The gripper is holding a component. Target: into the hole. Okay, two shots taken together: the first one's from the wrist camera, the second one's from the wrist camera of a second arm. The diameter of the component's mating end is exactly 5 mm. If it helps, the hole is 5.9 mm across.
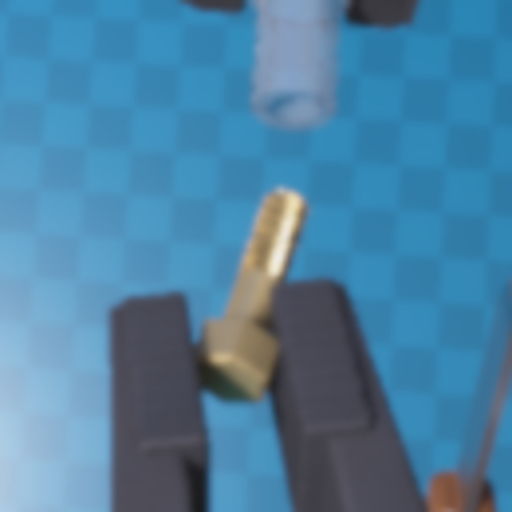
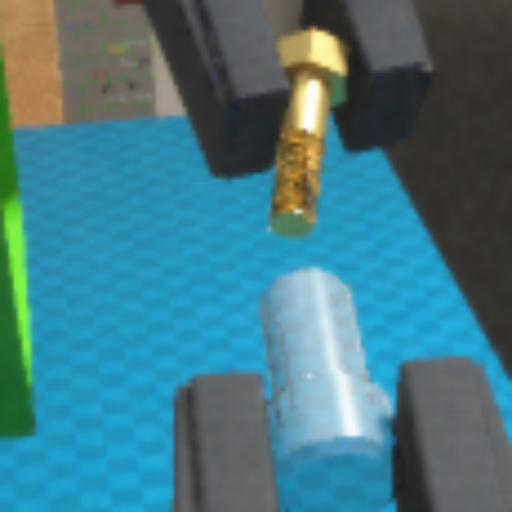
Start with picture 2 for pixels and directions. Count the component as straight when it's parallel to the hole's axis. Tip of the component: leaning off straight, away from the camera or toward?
Away
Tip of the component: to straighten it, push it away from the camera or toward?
Toward
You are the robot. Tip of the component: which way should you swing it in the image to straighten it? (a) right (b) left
a
